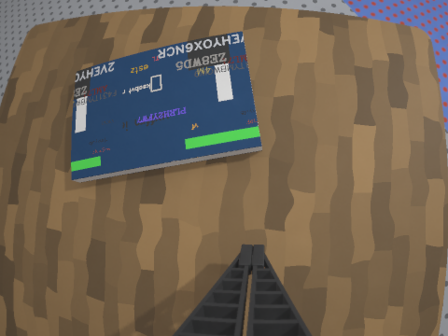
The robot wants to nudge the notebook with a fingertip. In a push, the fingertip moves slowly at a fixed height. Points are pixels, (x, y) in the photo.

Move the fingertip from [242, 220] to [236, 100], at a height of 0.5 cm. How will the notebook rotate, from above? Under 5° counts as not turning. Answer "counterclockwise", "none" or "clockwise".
counterclockwise

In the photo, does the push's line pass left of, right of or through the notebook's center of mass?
Right of it

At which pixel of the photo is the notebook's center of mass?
[155, 105]

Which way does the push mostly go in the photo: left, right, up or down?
up
